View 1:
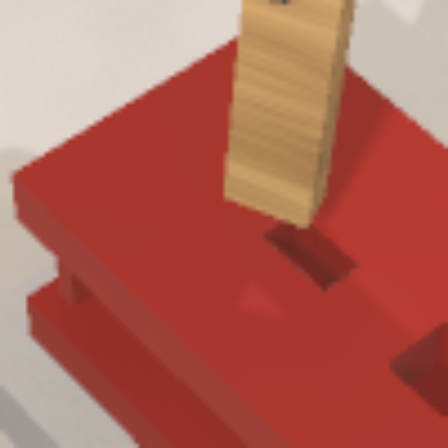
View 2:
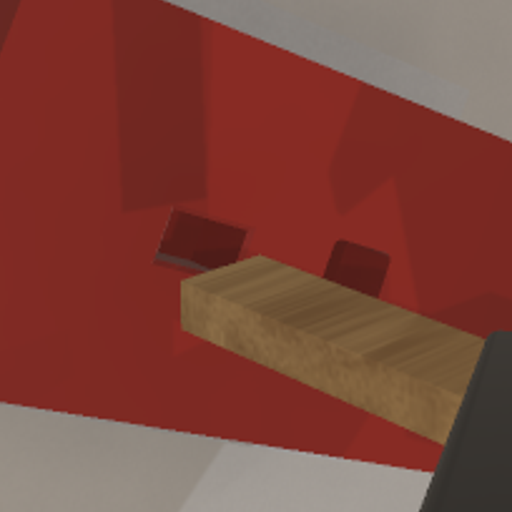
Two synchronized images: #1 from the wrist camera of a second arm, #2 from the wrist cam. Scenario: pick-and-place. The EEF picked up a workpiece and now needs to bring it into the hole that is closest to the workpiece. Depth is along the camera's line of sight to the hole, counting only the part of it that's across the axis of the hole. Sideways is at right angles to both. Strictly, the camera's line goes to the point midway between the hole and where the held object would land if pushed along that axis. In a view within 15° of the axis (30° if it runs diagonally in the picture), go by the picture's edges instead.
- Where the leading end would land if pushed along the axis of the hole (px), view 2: [172, 269]
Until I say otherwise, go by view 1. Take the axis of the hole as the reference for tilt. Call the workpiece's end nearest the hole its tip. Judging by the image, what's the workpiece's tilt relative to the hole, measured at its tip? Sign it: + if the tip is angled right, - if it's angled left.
-3°
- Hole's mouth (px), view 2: [205, 245]
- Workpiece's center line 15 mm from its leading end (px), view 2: [328, 334]
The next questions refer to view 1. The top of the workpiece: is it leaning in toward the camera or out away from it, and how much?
In toward the camera, 2 degrees
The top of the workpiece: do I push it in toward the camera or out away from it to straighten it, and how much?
Out away from the camera, 2 degrees
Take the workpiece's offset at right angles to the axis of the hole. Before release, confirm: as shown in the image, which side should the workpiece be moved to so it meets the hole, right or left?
Right
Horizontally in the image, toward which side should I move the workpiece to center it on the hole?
The right.
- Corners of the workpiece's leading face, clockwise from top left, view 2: [180, 280], [259, 254], [260, 301], [181, 329]
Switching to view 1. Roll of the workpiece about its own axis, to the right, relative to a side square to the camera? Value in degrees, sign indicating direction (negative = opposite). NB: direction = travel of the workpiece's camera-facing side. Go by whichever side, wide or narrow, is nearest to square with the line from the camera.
-17
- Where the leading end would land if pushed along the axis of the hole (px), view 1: [271, 245]
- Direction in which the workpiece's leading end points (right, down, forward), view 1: [-0.08, 0.56, 0.82]
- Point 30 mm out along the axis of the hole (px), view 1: [323, 54]
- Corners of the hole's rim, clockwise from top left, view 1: [262, 231], [297, 208], [359, 262], [323, 286]
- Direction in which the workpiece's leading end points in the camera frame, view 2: [-0.76, -0.14, 0.64]
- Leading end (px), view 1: [273, 196]
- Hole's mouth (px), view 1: [310, 246]
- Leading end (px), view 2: [221, 291]
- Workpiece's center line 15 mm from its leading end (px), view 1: [285, 104]
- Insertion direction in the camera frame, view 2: [-0.71, -0.13, 0.69]
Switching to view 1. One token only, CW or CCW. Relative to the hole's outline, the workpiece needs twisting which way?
CW
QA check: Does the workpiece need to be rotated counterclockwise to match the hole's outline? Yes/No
No
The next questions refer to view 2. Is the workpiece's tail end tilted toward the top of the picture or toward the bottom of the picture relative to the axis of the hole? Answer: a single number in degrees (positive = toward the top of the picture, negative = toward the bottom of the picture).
1
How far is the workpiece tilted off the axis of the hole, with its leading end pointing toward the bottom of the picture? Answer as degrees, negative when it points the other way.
1
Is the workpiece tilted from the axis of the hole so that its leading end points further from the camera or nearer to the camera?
Nearer
